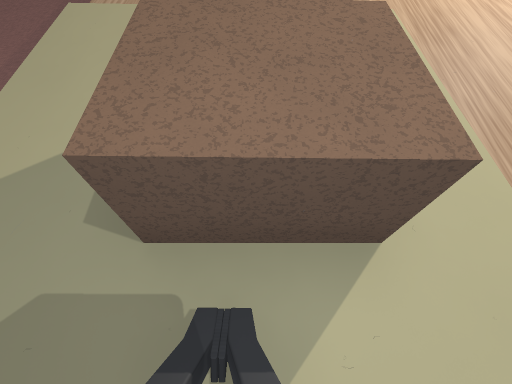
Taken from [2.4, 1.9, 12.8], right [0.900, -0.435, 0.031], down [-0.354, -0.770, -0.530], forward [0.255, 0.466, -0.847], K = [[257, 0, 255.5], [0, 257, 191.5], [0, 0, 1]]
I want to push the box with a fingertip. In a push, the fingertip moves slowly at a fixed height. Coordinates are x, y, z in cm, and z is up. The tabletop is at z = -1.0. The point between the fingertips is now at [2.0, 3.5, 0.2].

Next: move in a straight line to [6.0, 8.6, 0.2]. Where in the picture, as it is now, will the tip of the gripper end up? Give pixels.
[254, 195]

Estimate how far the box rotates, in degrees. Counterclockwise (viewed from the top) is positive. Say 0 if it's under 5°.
0

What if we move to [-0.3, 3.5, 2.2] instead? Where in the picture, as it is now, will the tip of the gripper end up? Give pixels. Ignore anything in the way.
[157, 344]

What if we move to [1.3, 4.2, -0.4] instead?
[204, 313]
